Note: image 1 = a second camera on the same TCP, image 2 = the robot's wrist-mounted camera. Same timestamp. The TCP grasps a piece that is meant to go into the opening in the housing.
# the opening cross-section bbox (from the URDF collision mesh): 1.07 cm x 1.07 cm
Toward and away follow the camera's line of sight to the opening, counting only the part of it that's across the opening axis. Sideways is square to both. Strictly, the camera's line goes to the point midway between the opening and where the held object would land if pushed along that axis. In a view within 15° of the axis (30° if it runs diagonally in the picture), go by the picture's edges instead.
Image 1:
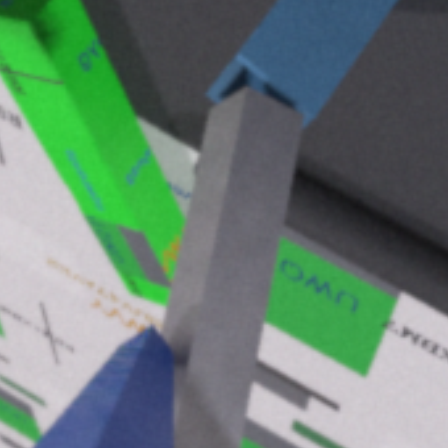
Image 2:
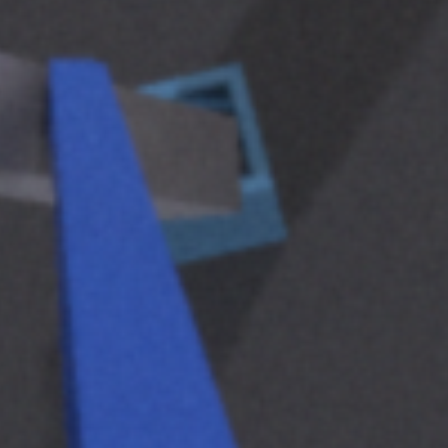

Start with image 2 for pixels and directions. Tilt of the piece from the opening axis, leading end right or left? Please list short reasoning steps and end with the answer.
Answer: Leading end at [196, 169]
30 mm back along its center line: [56, 139]
If it were straight, that would be at [166, 107]
The difference has a component of 114.8 px left
At about 10.43 px/mm, that's 114.8 / 10.43 = 11.0 mm
Its back end leans asin(11.0 / 30) = 22° that way, so its leading end points right
Answer: Right

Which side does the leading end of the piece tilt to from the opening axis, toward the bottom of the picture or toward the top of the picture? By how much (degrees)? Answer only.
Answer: 4° up

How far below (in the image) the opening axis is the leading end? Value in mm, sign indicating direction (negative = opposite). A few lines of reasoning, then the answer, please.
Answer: Leading end at [196, 169], opening at [191, 139]
Gap along the axis ≈ 3.9 mm
Pushed straight in, it lands at [200, 176]
Its miss has a component of 36.6 px toward the bottom of the picture
Scale that way ≈ 8.8 px/mm
Offset = 36.6 / 8.8 = 4.2 mm
Answer: 4.2

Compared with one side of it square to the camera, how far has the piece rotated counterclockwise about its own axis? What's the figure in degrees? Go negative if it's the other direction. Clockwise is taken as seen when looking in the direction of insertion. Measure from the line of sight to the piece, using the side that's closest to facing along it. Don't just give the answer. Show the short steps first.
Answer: Across its leading end, its midline runs from [194, 122] to [199, 216]
Square to the camera, that would run from [205, 123] to [187, 215]
So it's rolled about 16° counterclockwise
Answer: 16

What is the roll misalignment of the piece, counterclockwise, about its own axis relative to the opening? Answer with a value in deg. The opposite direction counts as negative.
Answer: -12

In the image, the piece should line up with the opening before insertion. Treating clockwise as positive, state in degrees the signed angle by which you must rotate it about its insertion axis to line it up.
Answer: -12°
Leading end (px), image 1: [256, 112]
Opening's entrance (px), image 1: [258, 105]
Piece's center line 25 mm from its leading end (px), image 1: [224, 267]
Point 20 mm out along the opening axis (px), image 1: [189, 198]
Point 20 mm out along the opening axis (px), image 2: [172, 99]
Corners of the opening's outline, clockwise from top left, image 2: [134, 106], [226, 83], [250, 174], [156, 196]
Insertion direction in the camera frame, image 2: [0.24, 0.31, 0.92]
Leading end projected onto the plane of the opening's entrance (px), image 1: [269, 94]

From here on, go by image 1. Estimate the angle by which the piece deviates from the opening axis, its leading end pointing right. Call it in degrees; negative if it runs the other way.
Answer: -22

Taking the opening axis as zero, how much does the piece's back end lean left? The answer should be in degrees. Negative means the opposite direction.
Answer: -22

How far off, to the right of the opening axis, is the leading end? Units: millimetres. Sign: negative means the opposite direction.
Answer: 0.4
